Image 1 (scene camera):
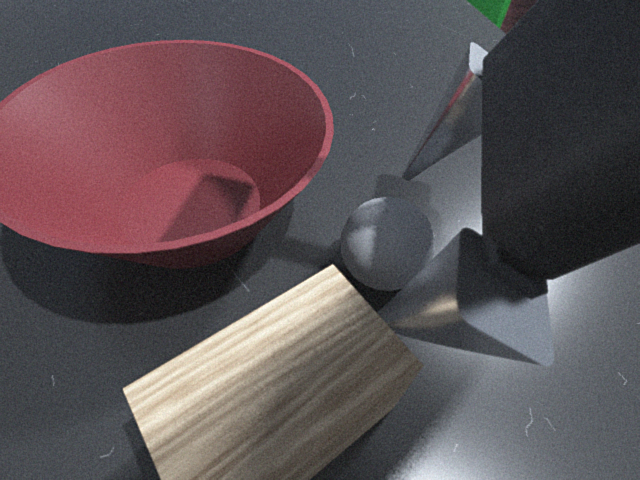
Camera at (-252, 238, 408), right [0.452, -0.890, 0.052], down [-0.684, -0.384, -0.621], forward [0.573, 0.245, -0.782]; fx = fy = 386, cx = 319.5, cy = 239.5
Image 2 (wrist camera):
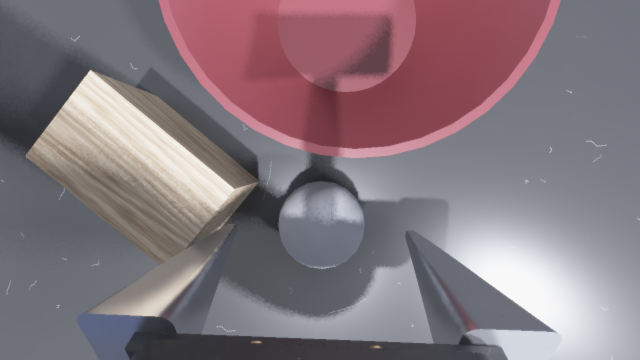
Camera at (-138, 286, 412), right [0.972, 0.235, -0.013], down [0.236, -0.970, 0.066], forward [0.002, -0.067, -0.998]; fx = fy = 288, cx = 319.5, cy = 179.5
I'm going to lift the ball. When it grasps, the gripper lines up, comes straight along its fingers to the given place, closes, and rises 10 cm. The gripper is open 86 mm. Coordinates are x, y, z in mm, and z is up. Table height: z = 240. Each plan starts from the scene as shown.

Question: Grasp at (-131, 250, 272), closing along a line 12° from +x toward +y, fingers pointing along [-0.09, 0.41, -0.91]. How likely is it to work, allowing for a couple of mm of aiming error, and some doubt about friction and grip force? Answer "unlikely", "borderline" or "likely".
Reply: borderline

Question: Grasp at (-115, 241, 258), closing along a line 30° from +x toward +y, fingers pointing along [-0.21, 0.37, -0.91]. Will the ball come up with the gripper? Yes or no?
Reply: No

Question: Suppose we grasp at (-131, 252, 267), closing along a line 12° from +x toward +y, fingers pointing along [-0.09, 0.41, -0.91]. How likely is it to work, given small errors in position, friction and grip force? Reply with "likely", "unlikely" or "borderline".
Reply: likely

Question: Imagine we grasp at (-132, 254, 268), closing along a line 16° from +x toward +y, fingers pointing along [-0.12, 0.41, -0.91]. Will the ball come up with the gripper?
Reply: Yes.
